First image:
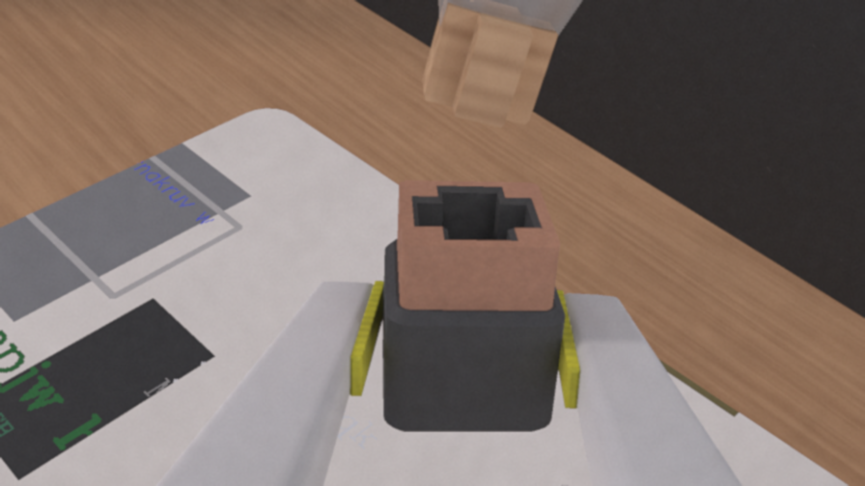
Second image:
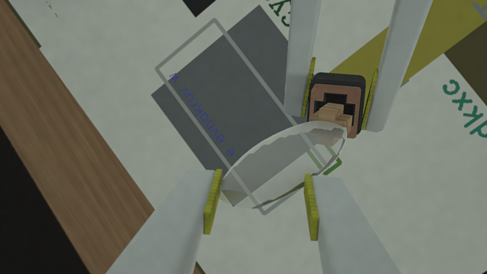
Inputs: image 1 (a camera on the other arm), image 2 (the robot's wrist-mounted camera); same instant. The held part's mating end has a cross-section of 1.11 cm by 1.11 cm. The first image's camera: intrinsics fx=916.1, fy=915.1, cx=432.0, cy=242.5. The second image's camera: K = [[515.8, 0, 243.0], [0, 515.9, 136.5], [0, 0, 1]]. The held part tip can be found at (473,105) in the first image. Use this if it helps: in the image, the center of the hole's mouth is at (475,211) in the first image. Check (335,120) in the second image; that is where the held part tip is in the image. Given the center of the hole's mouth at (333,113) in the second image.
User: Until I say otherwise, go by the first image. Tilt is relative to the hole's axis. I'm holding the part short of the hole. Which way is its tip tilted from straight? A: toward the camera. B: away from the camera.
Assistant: A

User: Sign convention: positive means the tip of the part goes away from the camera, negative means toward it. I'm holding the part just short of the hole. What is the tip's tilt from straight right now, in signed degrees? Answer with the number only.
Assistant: -2

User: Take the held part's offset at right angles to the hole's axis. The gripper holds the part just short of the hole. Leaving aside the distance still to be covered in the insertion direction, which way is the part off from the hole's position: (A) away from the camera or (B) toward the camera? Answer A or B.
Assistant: B

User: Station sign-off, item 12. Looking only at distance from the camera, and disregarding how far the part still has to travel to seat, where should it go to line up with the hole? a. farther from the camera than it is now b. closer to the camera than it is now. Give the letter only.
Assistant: a

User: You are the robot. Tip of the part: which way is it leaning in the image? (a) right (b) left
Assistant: b
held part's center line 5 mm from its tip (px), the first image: (487,59)
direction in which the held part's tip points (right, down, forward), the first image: [-0.26, 0.86, 0.43]
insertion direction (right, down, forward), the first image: [-0.04, 0.89, 0.46]
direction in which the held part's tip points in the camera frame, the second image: [0.44, -0.26, 0.86]
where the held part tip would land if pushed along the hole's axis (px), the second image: (337,110)
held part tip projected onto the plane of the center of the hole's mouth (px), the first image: (465,215)
